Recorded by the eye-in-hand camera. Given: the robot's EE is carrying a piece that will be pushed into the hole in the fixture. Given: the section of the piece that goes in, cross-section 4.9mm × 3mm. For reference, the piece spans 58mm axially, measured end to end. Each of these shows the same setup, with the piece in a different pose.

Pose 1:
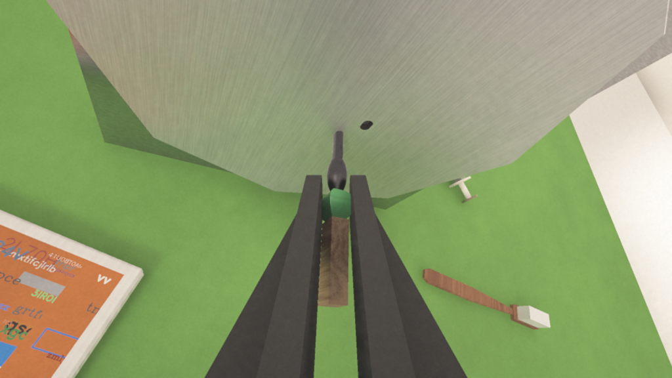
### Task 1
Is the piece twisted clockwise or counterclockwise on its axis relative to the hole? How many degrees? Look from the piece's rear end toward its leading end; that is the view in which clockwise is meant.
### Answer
3° counterclockwise
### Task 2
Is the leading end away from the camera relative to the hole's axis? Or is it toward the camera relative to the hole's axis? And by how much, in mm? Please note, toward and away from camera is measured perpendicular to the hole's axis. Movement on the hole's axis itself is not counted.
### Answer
5 mm away
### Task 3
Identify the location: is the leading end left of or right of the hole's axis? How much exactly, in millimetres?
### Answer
10 mm left
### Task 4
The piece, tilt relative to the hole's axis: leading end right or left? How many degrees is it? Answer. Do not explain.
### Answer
0°
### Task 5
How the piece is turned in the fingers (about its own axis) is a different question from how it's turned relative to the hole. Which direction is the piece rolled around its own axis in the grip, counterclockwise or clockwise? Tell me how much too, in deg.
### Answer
25° clockwise
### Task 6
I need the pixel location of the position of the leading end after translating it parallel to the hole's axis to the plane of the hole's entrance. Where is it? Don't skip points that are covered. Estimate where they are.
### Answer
(338, 133)
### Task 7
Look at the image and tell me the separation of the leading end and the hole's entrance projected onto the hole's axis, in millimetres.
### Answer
0

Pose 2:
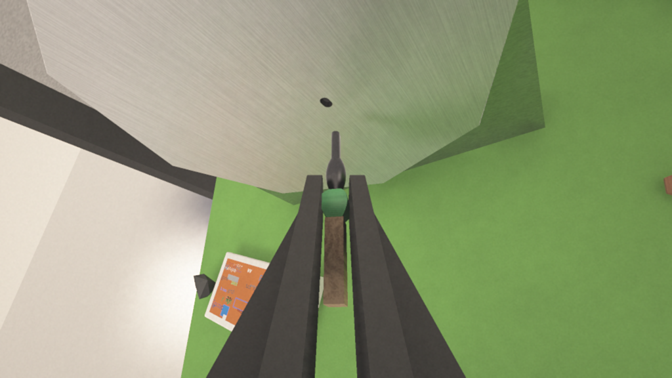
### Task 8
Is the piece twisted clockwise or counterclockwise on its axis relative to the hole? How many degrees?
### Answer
26° clockwise
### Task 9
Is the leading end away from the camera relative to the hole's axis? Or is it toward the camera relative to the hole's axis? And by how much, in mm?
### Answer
5 mm away
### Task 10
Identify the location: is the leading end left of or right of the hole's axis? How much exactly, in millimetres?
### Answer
4 mm right
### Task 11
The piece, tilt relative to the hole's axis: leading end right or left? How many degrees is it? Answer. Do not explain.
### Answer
0°
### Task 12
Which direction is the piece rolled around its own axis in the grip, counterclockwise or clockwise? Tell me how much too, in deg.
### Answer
9° counterclockwise
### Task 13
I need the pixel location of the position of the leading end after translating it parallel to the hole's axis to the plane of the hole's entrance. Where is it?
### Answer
(335, 111)
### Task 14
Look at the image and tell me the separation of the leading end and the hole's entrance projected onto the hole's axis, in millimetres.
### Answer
11

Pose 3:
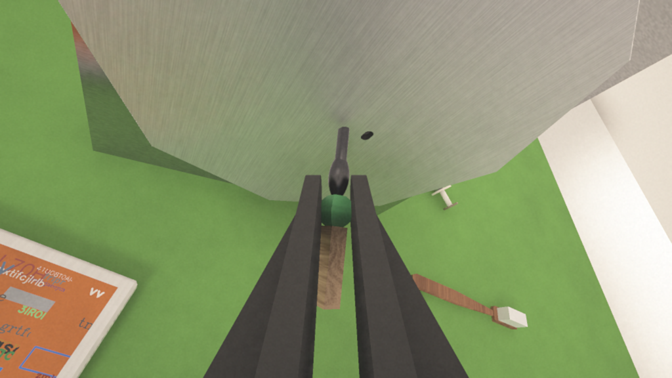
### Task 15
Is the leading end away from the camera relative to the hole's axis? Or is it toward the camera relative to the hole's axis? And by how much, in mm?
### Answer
7 mm toward
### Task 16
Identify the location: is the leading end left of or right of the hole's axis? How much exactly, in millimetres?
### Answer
8 mm left
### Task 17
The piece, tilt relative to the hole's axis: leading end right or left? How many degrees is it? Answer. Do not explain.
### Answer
8° right
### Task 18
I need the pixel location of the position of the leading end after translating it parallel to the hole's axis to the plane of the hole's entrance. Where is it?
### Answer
(343, 123)
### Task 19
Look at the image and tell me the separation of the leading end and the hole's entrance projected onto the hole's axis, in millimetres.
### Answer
2

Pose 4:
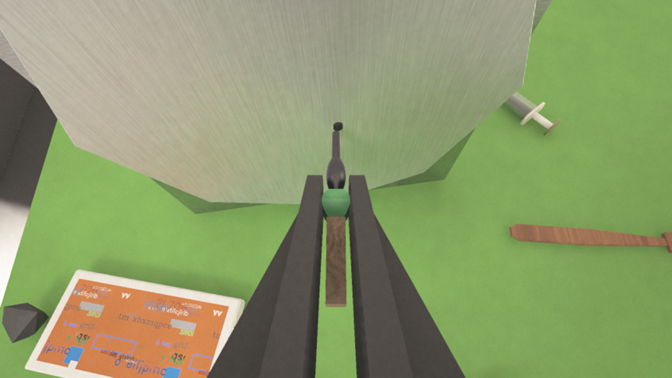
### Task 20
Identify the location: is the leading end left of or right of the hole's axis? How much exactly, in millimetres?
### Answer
1 mm left
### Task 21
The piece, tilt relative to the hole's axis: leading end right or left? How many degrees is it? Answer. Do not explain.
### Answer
8° right
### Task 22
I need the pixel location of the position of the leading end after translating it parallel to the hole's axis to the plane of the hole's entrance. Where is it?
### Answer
(334, 127)
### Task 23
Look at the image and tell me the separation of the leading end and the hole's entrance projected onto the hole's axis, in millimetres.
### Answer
4

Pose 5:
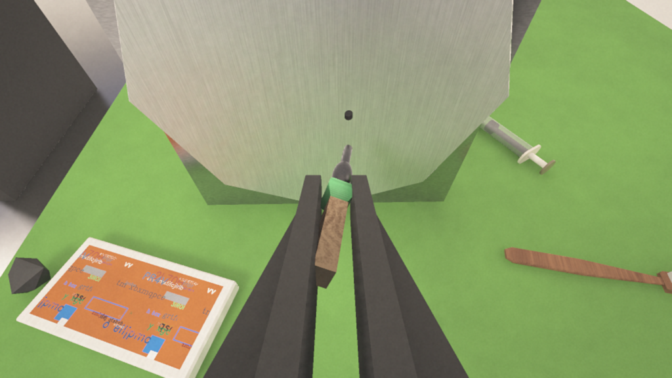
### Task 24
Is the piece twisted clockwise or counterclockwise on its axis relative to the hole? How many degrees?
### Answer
18° clockwise
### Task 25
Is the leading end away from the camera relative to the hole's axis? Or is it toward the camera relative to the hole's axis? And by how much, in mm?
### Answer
0 mm
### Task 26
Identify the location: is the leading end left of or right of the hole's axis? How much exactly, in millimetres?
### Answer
1 mm left
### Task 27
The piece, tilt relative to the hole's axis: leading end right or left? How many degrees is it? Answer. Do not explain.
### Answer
8° right
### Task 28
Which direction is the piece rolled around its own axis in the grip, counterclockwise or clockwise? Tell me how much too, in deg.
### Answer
19° clockwise
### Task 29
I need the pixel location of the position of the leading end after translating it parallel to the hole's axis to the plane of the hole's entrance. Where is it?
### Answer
(345, 115)
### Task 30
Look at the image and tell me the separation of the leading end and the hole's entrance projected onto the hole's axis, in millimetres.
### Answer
21

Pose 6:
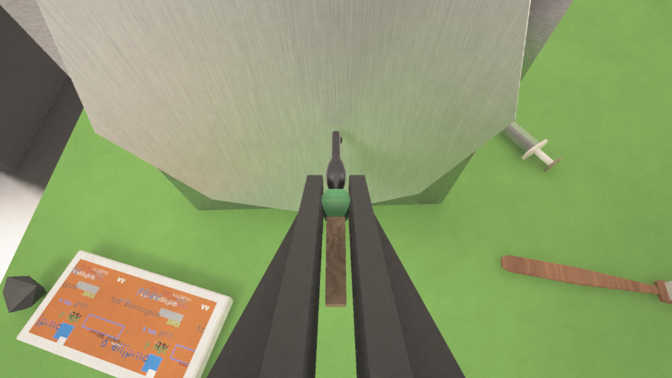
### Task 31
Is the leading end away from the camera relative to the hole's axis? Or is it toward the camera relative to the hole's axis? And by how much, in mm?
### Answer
8 mm toward
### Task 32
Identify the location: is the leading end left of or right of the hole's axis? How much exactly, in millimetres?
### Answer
1 mm left
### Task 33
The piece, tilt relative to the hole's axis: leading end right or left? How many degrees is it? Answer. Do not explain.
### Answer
1° right
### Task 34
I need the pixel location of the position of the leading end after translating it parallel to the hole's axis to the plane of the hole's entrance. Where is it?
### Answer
(335, 126)
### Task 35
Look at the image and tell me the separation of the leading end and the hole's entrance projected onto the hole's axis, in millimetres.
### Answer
4
